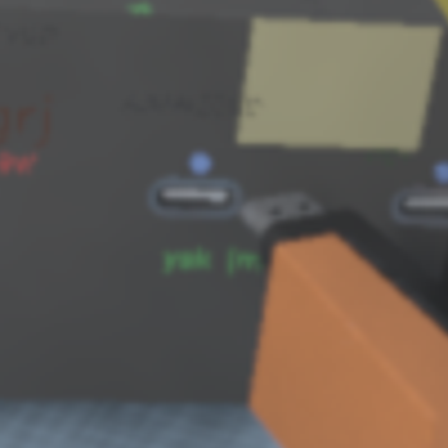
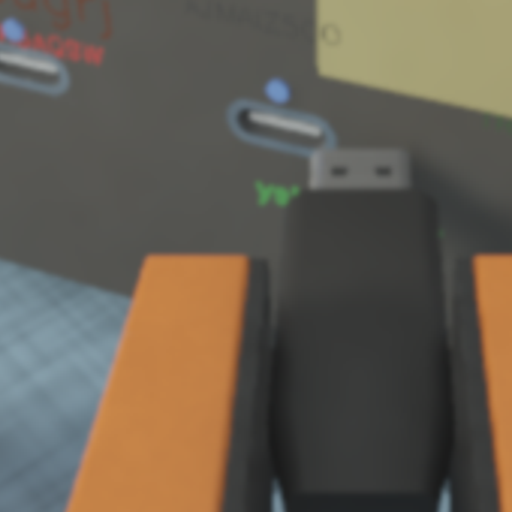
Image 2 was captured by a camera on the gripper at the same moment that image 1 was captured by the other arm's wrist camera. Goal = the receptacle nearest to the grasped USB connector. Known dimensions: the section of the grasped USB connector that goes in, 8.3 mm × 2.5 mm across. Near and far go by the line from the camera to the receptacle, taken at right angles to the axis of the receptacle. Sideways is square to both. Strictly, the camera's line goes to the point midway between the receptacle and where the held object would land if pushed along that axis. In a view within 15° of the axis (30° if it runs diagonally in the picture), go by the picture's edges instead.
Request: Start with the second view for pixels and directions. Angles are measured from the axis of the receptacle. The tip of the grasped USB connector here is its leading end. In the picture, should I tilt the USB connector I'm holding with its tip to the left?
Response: No

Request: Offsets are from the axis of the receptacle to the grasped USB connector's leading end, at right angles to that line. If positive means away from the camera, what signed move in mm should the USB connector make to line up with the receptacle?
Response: +3.9 mm

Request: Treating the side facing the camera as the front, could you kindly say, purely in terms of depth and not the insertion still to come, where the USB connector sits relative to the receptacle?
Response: In front of it

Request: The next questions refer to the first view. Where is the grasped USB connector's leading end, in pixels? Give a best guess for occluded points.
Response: (272, 205)

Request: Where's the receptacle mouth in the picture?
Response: (195, 198)

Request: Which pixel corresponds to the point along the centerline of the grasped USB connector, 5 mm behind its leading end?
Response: (296, 227)

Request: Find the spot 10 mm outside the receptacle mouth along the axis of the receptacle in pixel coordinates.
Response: (208, 243)

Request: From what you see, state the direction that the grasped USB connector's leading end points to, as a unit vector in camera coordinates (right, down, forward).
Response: [-0.44, -0.53, 0.72]

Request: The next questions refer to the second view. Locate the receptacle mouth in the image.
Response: (281, 128)

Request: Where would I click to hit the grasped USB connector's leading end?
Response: (361, 158)

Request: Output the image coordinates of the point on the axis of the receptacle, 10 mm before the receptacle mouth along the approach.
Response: (230, 198)

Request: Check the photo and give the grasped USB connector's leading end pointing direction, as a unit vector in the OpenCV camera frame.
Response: [0.00, -0.52, 0.85]

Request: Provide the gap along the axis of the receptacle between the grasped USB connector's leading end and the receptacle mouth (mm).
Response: 1.6 mm

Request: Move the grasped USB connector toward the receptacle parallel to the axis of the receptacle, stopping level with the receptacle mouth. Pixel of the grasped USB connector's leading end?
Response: (367, 147)

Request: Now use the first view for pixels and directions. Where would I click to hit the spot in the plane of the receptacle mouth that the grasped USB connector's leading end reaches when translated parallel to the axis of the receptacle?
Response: (270, 198)
